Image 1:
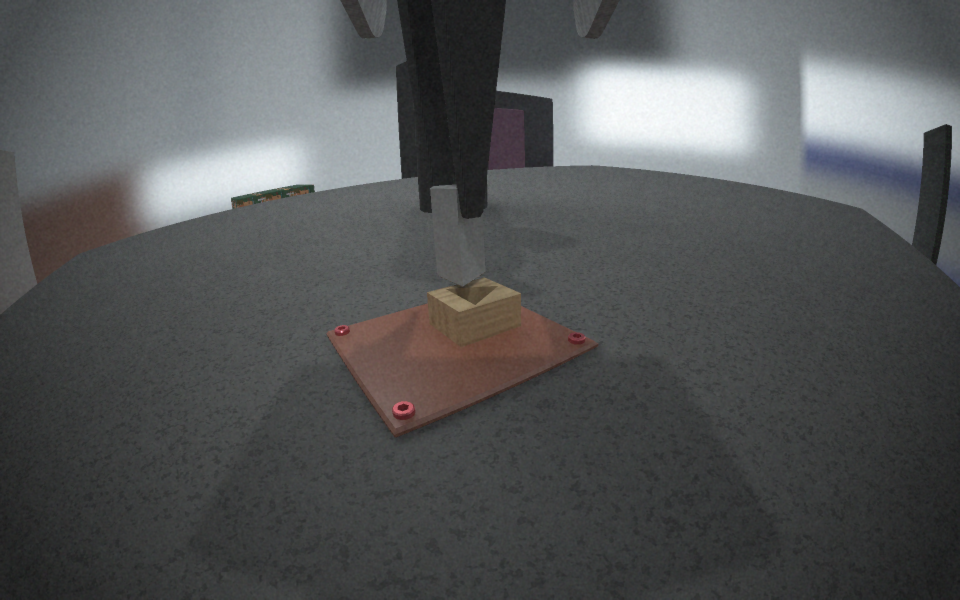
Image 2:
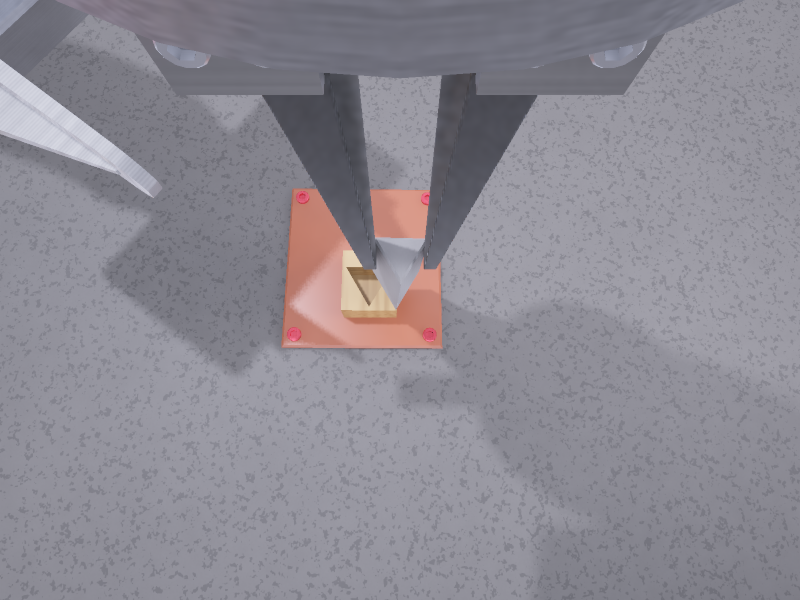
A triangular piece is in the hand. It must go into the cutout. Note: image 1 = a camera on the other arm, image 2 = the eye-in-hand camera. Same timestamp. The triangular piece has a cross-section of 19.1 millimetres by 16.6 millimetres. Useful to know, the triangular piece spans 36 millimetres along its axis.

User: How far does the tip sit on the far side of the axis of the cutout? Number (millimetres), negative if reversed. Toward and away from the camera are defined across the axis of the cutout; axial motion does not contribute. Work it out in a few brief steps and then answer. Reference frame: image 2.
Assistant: Image 2: tip at (395, 284), cutout at (369, 280)
Image 1: tip at (462, 279), cutout at (473, 292)
Let g be the gap along the axis, d the offset away from image 2's camera, and s the offset to the right in image 2
s ≈ 10.7 mm
In image 2 it looks -3.2 mm out along the axis: 0.31 g + 0.95 d - 0.09 s = -3.2
In image 1 it looks 5.3 mm out along the axis: 0.93 g - 0.21 d + 0.29 s = 5.3
Solving: g = 1.7 mm, d = -2.9 mm
So: -2.9
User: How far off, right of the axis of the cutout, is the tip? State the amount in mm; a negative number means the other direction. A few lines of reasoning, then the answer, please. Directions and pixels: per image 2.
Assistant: Tip at (395, 284), cutout at (369, 280)
Gap along the axis ≈ 1.7 mm
Pushed straight in, it lands at (395, 285)
Its miss has a component of 25.9 px right
Scale that way ≈ 2.42 px/mm
Offset = 25.9 / 2.42 = 10.7 mm
So: +10.7
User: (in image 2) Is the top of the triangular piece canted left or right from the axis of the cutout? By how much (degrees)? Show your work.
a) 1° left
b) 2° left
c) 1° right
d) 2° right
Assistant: Tip at (395, 284)
30 mm back along its center line: (400, 258)
If it were straight, that would be at (396, 258)
The difference has a component of 3.2 px right
At about 2.89 px/mm, that's 3.2 / 2.89 = 1.1 mm
Its top leans asin(1.1 / 30) = 2° that way, so its tip points left
So: d
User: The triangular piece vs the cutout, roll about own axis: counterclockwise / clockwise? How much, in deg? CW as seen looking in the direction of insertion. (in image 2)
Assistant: 0°
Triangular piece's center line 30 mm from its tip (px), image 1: (456, 201)
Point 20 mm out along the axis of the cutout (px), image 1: (470, 238)
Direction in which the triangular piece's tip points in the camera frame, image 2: [-0.06, 0.26, 0.96]
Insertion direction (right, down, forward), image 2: [-0.02, 0.26, 0.97]
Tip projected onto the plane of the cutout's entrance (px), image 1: (462, 283)
